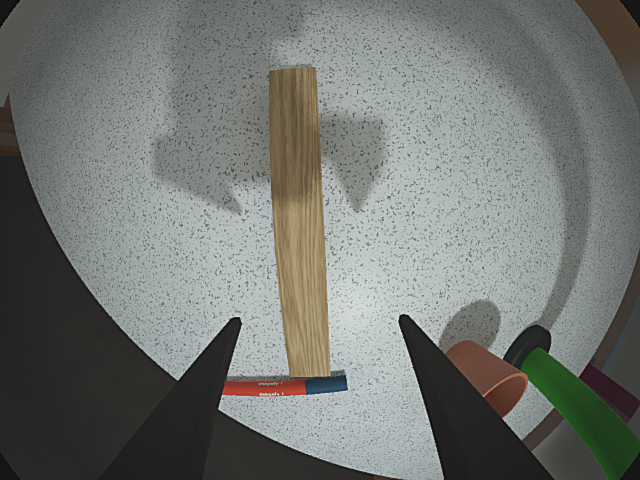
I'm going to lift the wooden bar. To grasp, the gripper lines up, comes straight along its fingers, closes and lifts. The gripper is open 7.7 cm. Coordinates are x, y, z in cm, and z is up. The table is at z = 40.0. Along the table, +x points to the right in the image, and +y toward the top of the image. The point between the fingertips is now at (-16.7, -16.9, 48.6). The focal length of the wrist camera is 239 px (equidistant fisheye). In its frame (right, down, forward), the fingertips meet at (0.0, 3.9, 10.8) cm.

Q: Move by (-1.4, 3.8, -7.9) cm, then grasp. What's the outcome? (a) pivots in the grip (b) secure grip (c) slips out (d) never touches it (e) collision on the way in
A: b

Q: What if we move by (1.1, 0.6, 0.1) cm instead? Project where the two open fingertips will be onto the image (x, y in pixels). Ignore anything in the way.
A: (260, 311) and (421, 306)

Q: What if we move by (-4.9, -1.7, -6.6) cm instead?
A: (210, 297) and (305, 299)

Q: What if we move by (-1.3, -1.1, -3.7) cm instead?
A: (241, 307) and (360, 307)
